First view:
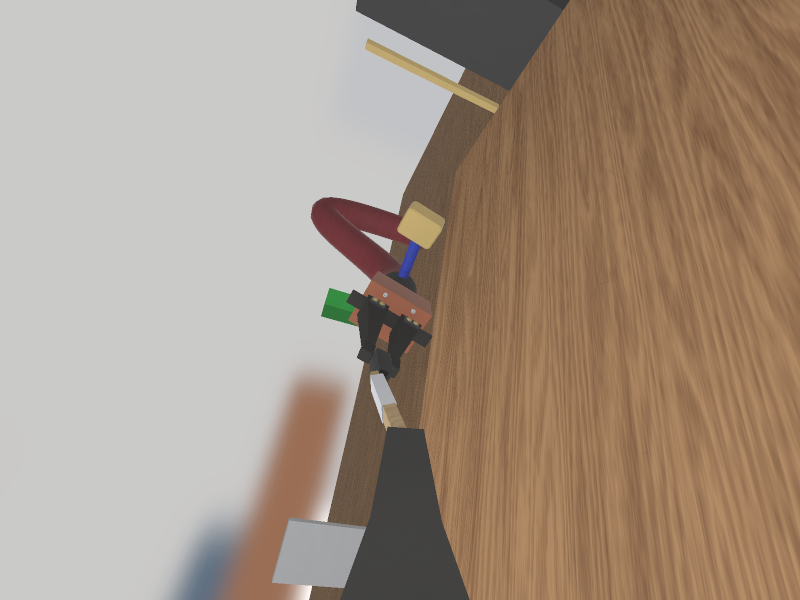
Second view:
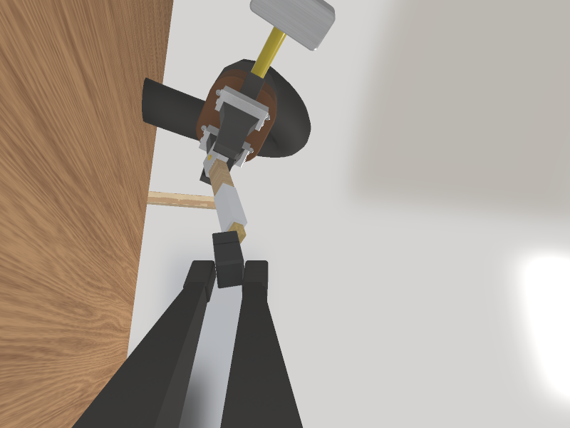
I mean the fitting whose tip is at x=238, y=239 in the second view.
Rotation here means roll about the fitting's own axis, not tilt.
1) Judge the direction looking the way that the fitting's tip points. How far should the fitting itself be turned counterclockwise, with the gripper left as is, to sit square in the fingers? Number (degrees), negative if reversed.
-6
